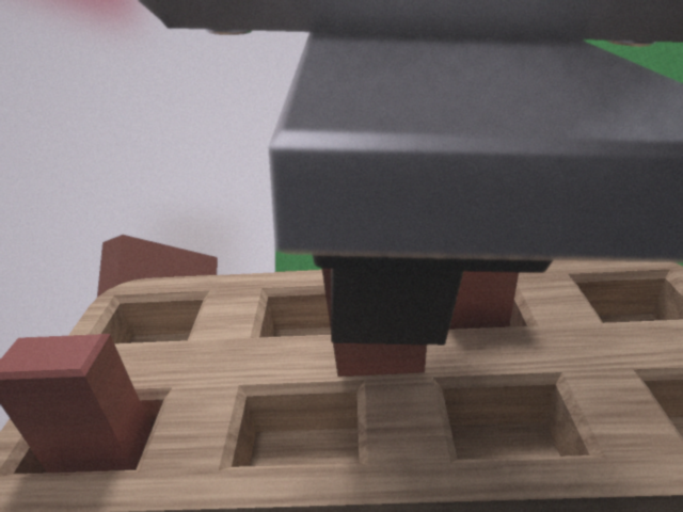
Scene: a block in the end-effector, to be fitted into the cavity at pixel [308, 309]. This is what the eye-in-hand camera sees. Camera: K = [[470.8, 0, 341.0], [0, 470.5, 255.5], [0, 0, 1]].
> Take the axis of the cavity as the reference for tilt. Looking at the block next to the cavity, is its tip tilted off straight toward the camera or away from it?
Its tip is tilted off away from the camera.
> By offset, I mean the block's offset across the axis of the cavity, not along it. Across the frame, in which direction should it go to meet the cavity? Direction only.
left
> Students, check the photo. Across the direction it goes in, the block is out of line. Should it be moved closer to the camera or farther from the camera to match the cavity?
Farther
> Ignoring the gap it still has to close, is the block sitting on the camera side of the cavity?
Yes
